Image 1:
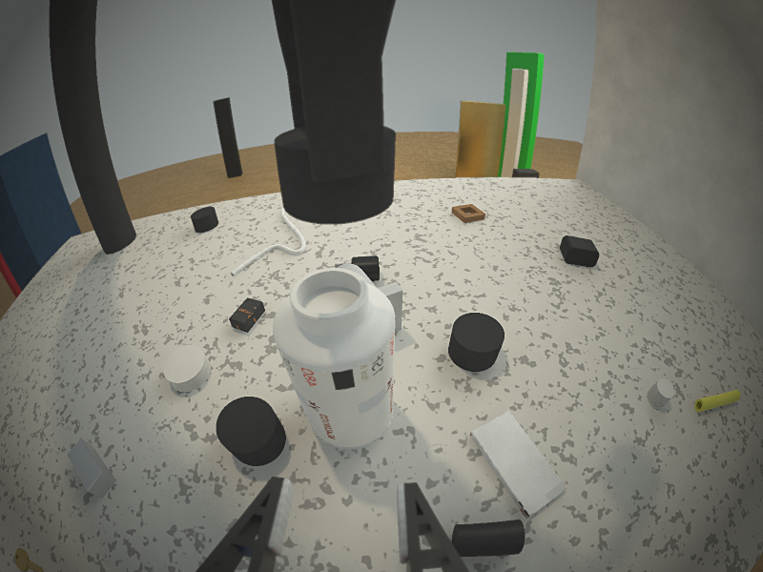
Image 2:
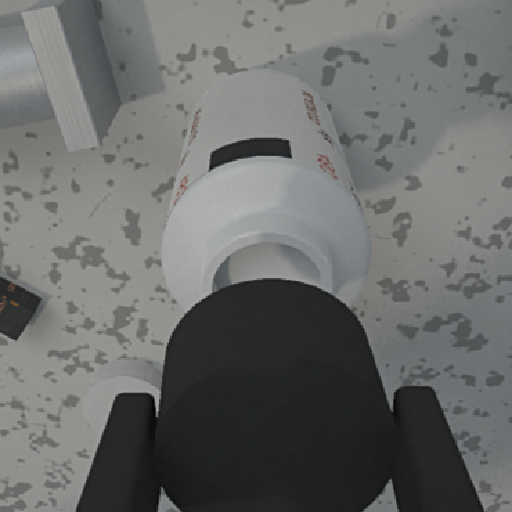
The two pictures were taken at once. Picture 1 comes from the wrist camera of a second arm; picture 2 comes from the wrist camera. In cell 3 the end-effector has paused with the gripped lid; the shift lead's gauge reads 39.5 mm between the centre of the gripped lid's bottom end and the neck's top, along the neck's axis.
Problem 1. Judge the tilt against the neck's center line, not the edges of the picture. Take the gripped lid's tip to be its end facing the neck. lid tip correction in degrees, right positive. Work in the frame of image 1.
2
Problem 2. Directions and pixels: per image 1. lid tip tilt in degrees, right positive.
-2
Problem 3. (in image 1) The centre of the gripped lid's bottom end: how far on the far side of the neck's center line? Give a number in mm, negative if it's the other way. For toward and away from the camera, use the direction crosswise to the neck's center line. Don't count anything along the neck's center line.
+1.8
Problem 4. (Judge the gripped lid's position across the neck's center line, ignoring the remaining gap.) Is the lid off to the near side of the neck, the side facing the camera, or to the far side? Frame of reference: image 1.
far
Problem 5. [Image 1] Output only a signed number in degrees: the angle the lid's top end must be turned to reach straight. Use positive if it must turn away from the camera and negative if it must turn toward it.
2
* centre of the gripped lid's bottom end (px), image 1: (338, 197)
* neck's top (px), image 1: (328, 290)
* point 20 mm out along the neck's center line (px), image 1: (322, 249)
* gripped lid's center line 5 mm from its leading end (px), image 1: (337, 184)
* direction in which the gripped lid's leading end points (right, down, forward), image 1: [-0.01, 0.78, 0.63]
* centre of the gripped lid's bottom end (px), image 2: (267, 366)
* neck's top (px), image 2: (267, 291)
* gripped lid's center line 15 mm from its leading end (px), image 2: (273, 421)
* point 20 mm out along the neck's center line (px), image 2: (269, 340)
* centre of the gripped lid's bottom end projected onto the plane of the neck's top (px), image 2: (263, 262)
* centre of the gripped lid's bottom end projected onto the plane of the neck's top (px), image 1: (346, 285)
